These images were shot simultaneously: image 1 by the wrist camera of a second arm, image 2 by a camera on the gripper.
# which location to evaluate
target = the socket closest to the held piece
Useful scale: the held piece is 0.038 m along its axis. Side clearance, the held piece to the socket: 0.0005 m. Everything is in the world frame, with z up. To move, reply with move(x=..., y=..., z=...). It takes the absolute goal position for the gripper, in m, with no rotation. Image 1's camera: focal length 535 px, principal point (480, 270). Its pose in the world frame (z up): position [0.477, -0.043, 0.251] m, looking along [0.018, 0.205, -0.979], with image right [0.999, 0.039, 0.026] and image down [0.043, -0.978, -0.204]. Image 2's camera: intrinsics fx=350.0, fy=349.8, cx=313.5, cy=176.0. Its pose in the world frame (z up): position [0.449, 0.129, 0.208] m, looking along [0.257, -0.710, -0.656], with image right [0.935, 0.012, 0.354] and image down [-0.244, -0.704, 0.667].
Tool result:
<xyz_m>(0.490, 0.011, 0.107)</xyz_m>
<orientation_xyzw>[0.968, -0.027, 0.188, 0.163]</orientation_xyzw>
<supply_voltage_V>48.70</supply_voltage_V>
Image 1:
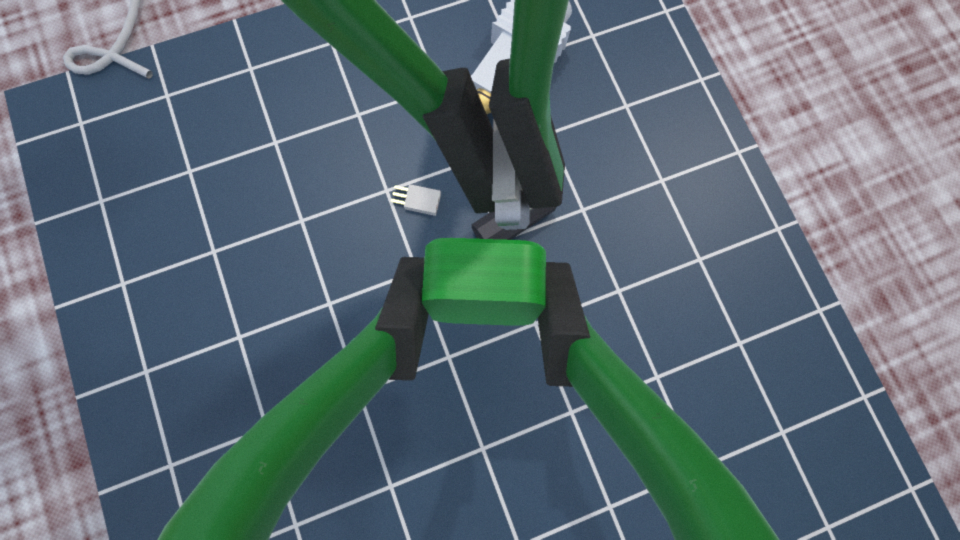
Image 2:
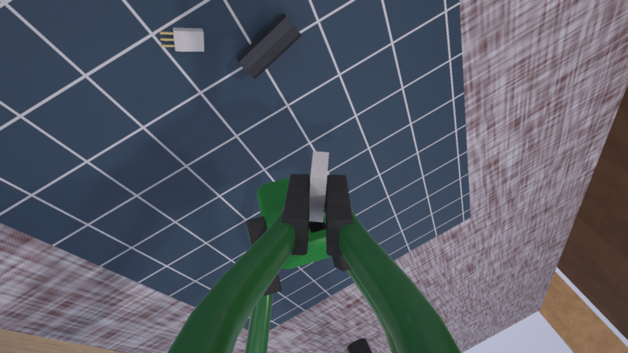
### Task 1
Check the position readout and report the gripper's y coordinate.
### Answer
0.011 m

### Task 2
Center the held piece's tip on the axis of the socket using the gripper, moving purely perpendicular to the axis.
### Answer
move(x=0.490, y=0.011, z=0.107)

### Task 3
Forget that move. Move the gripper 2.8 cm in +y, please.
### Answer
move(x=0.490, y=0.039, z=0.107)
